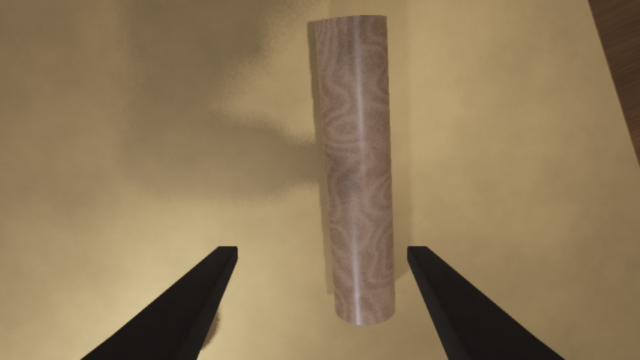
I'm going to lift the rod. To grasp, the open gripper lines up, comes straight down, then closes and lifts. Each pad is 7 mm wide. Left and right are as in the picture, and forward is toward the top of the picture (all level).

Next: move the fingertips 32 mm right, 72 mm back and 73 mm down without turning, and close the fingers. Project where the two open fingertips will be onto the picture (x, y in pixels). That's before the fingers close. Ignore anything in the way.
[323, 314] and [431, 314]

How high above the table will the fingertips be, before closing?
47 mm

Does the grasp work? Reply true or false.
false
